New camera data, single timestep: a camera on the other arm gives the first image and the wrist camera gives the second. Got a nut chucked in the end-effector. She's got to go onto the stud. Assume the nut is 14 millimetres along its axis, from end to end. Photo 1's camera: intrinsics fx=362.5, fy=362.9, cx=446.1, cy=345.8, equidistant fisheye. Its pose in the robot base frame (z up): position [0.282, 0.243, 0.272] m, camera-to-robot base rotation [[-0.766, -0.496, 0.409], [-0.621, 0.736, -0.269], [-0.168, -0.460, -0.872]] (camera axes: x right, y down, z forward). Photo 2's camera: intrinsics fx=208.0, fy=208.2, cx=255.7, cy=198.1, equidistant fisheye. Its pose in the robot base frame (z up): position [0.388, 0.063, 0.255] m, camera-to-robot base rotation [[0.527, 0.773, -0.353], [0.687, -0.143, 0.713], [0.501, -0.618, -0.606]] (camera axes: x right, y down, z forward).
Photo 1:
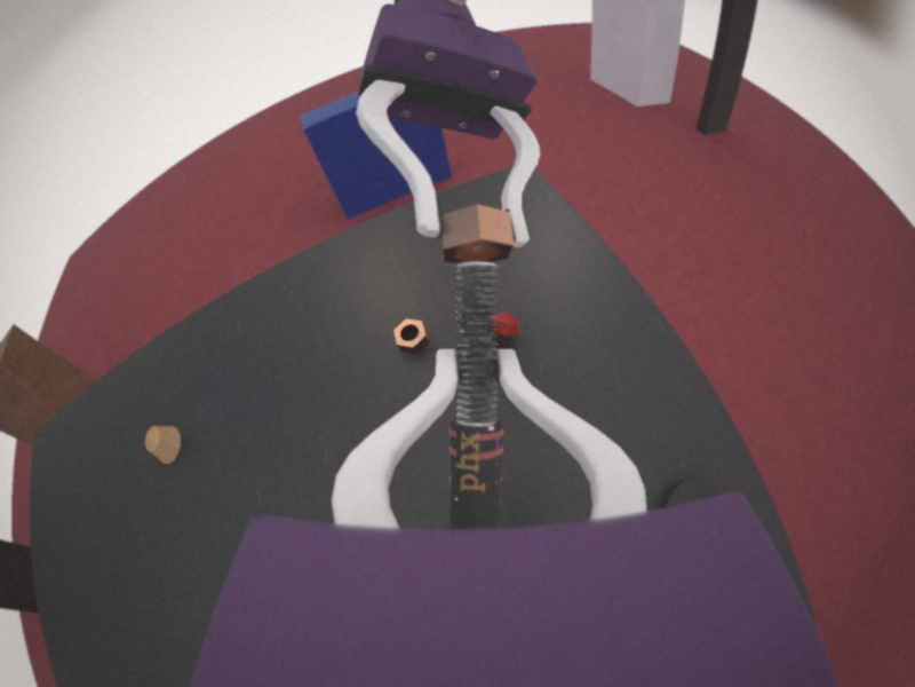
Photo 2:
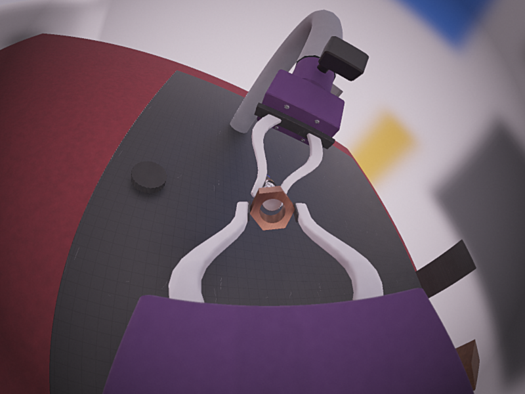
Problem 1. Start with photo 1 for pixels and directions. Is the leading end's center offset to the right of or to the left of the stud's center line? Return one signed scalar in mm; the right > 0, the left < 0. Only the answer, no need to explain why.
0

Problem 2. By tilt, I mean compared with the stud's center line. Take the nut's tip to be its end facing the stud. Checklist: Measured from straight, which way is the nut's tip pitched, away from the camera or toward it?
The tip is pitched 6.8° toward the camera.

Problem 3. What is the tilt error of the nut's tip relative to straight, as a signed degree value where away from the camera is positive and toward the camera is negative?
-6.8°

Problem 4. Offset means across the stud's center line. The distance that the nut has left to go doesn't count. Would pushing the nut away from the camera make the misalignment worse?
Yes

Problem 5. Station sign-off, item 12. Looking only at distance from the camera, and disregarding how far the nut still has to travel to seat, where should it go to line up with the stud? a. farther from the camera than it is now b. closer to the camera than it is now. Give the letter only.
b
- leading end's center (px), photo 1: (477, 254)
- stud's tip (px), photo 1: (476, 265)
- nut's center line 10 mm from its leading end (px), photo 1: (475, 230)
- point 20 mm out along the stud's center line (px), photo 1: (476, 214)
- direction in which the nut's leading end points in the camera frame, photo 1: [0.06, 0.99, -0.09]
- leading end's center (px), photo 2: (271, 204)
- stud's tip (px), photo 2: (272, 200)
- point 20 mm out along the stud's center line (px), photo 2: (274, 206)
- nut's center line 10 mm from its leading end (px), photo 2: (272, 209)
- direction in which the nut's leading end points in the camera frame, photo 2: [-0.01, -0.31, 0.95]
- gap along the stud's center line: 5 mm
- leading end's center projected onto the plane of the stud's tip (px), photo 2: (270, 202)
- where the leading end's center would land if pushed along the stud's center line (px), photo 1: (477, 266)

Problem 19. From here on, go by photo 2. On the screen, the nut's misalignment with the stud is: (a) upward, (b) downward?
(b) downward

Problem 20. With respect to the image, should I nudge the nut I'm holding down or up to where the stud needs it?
up
